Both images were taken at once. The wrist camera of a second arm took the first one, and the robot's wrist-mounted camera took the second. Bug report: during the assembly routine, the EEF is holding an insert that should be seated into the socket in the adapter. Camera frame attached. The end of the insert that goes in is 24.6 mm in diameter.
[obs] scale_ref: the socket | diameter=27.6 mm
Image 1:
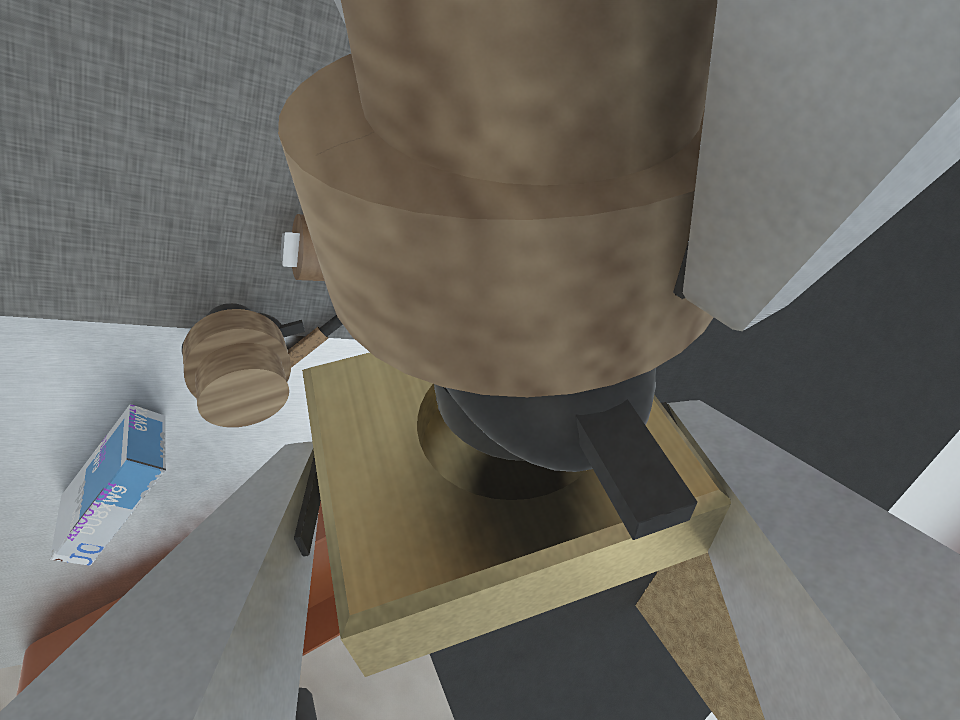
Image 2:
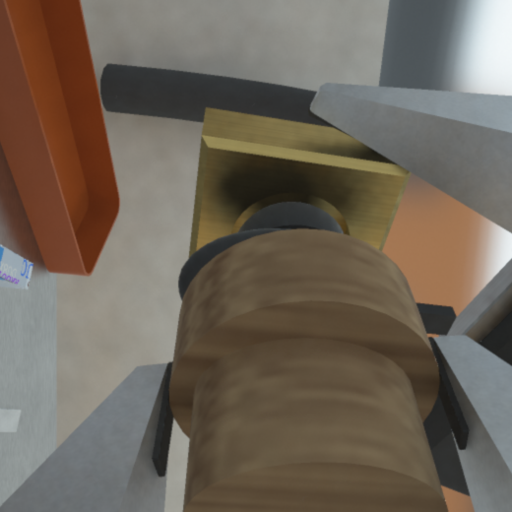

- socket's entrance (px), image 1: (510, 416)
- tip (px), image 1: (521, 392)
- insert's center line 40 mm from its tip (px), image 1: (522, 111)
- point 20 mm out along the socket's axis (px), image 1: (509, 313)
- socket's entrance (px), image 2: (290, 245)
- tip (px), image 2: (289, 247)
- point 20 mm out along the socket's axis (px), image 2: (295, 303)
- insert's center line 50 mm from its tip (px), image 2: (309, 443)
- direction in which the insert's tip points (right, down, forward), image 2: [-0.04, -0.63, 0.77]
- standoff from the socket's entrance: 4 mm
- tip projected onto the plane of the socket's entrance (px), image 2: (288, 237)
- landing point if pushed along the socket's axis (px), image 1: (521, 409)

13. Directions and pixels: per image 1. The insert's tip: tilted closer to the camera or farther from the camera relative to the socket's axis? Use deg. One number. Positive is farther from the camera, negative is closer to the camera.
0

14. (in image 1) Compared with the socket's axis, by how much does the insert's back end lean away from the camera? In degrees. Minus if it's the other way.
0

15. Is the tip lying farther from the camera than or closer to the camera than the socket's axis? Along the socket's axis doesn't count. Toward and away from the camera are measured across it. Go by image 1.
farther

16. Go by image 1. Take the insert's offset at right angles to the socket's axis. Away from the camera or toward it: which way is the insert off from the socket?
away

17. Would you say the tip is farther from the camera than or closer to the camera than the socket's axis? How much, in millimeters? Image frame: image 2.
closer, 2 mm

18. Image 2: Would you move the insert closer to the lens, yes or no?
No
